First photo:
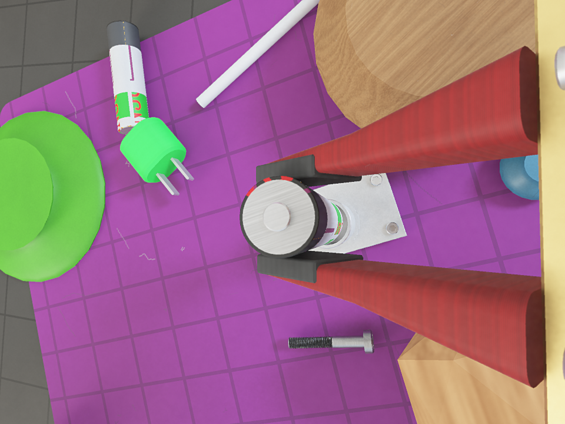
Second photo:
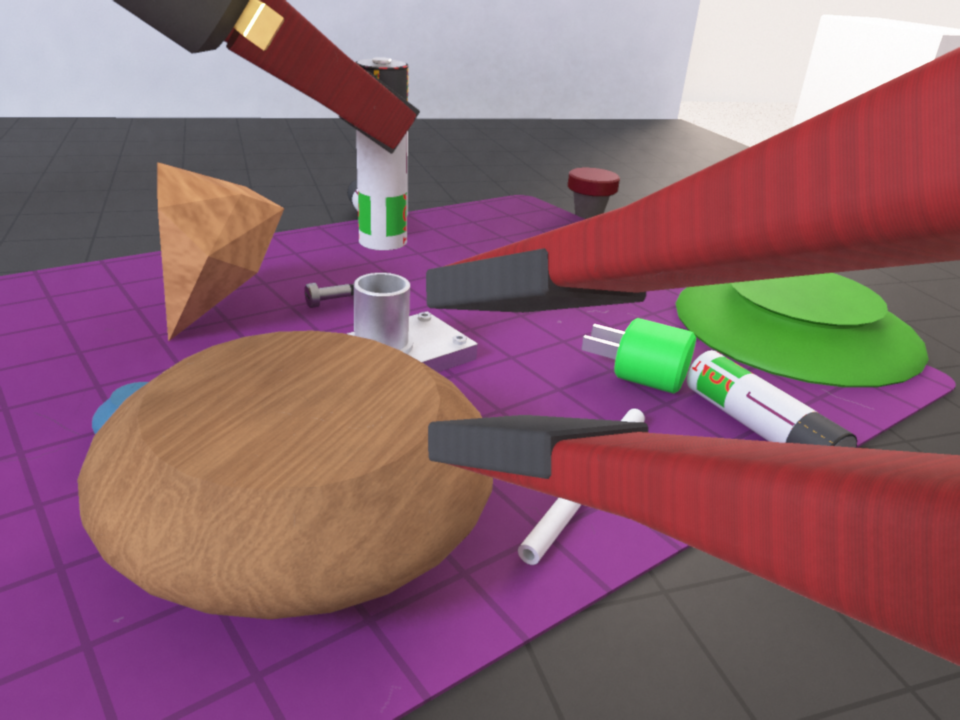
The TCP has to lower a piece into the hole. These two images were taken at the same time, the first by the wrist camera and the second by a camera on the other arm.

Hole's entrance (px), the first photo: (326, 223)
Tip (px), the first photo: (319, 221)
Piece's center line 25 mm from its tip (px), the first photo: (308, 220)
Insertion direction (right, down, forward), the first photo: [0.27, 0.03, 0.96]
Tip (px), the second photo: (383, 241)
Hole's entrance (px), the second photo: (382, 283)
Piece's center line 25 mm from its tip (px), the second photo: (382, 177)
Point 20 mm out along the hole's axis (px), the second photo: (382, 235)
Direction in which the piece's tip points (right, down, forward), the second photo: [-0.05, 0.87, 0.50]
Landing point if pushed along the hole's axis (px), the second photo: (382, 284)
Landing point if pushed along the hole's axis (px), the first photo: (325, 221)
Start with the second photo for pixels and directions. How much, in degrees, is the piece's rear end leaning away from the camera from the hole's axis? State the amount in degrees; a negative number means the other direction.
-1
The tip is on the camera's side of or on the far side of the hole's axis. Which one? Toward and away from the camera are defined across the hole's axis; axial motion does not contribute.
Camera's side
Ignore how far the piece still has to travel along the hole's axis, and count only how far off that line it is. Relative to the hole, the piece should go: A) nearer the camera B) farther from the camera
B
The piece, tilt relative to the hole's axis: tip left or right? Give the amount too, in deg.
1 degree right
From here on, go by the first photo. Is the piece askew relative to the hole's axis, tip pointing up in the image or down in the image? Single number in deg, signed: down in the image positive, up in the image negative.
1
